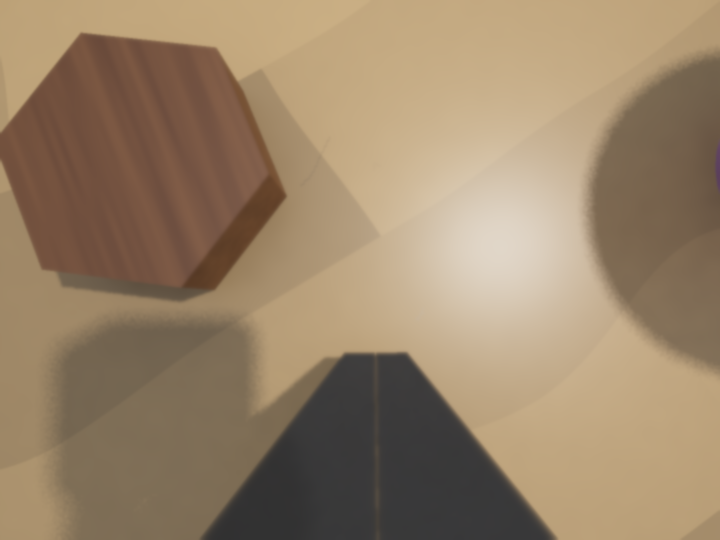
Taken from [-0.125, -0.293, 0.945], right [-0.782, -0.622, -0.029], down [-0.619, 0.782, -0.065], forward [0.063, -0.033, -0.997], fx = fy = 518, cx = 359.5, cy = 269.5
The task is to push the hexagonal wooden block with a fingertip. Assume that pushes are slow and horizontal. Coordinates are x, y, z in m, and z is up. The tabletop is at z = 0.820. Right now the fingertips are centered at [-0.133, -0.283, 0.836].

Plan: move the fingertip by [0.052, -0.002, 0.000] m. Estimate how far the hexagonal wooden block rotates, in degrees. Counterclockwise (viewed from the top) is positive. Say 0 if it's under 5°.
0

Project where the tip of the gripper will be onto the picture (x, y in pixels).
[189, 202]
